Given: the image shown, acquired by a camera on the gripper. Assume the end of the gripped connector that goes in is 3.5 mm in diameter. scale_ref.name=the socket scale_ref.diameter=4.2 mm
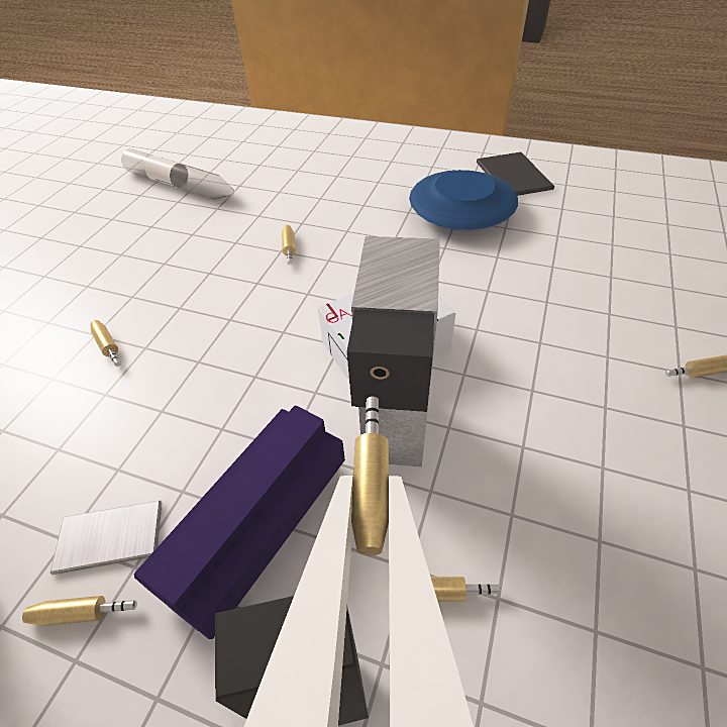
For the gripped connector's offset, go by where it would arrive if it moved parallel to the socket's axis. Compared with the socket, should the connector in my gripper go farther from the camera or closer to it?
It should go farther from the camera.
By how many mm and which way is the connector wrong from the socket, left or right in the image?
1 mm left
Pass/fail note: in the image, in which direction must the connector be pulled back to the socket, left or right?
Right
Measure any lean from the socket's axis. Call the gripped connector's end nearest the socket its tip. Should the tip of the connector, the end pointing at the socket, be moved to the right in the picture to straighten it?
Yes
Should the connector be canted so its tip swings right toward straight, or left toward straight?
Right
